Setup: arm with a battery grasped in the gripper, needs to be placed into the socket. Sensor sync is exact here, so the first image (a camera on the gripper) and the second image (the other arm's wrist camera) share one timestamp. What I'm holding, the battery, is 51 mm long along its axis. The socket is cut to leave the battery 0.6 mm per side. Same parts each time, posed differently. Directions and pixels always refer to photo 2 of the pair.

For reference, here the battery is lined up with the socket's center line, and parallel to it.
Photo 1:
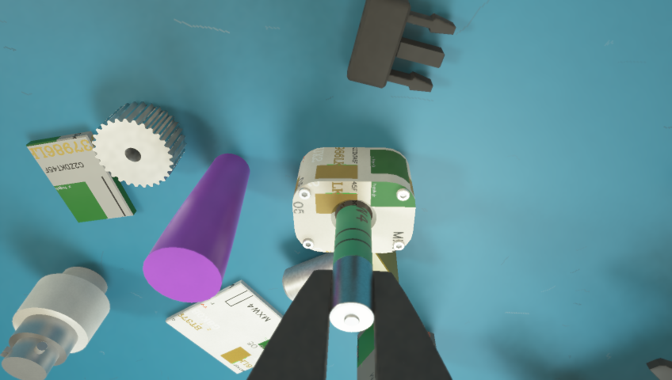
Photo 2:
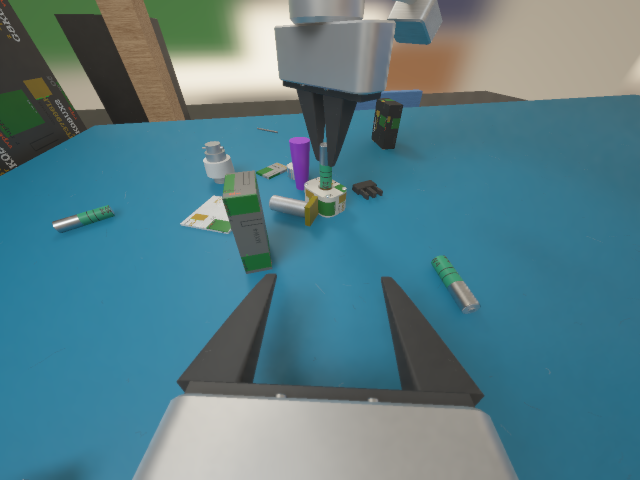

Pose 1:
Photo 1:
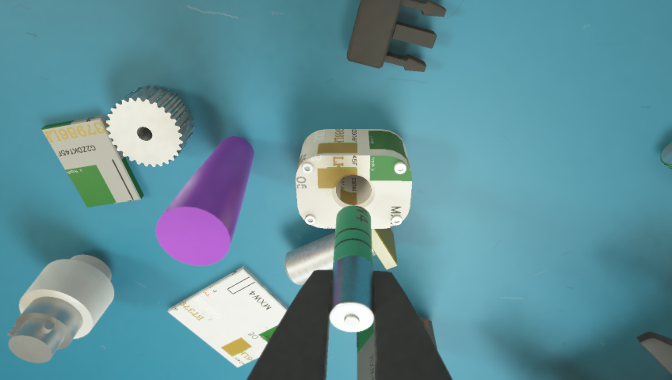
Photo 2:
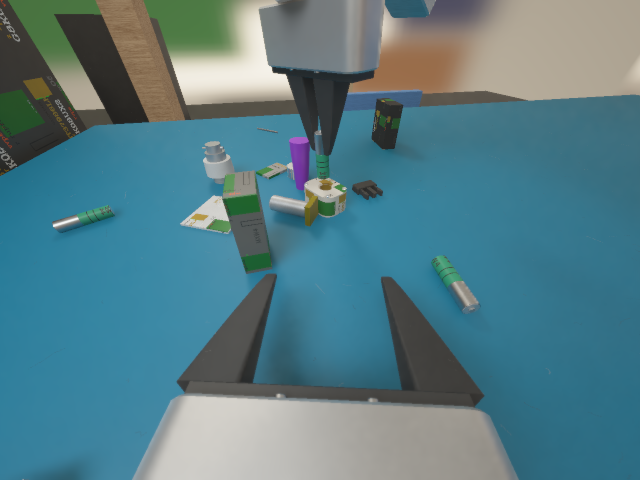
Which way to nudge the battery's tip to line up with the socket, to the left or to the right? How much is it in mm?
right, 2.8 mm
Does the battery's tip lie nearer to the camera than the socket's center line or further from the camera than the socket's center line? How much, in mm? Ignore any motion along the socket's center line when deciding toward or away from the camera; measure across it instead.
nearer, 2.5 mm
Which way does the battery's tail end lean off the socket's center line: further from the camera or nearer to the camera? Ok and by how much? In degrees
nearer, 2 deg
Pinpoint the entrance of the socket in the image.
[325, 186]

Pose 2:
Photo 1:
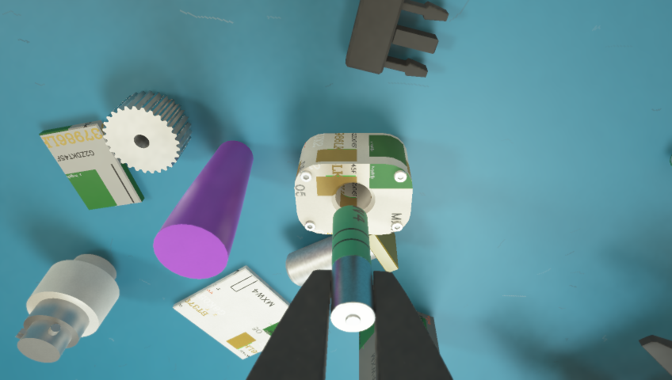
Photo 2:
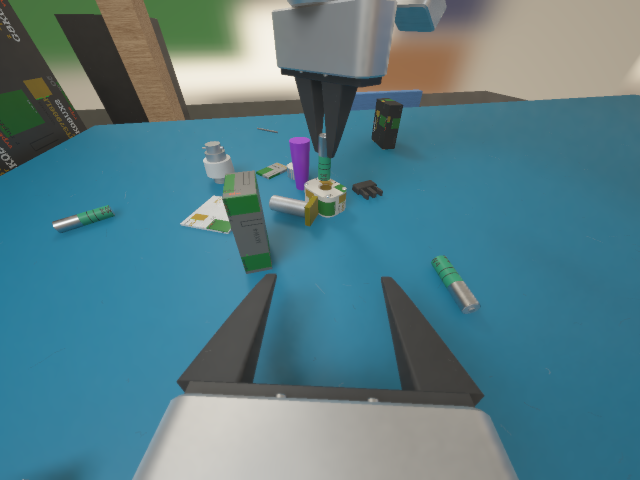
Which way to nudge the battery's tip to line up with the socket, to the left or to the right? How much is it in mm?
right, 2.1 mm
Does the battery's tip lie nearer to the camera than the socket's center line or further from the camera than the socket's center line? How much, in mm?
nearer, 0.3 mm
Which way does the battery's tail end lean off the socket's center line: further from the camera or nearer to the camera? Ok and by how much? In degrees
nearer, 1 deg
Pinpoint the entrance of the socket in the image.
[325, 186]

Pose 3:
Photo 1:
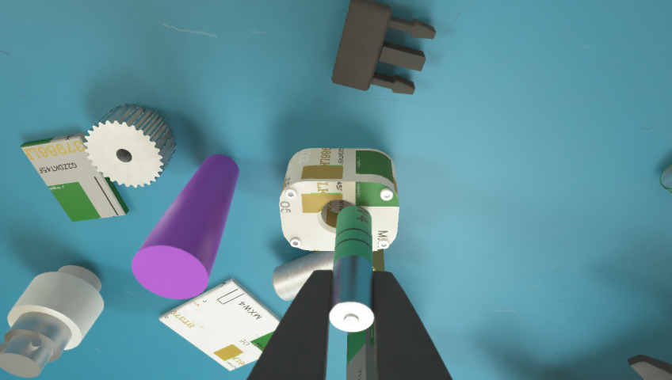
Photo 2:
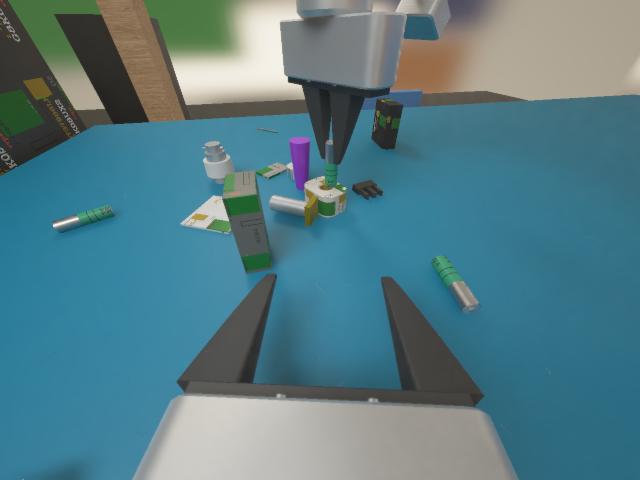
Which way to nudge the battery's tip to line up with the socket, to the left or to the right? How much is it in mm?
left, 6.0 mm
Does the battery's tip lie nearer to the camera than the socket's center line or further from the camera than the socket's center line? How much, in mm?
nearer, 3.2 mm
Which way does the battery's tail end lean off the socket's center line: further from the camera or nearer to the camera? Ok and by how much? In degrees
further, 1 deg
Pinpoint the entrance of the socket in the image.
[325, 186]

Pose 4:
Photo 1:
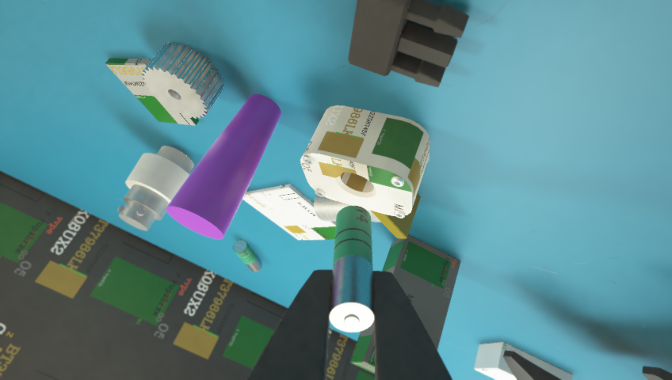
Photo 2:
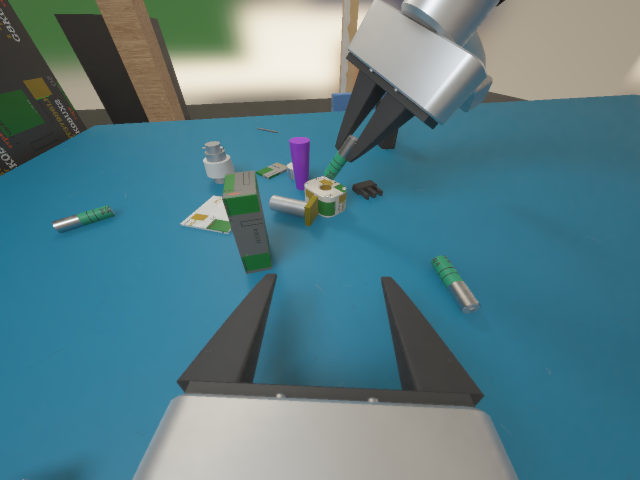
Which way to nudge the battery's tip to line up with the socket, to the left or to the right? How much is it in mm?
left, 3.3 mm
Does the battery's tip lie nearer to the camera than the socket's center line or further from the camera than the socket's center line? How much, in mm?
nearer, 3.4 mm
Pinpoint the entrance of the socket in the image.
[325, 186]
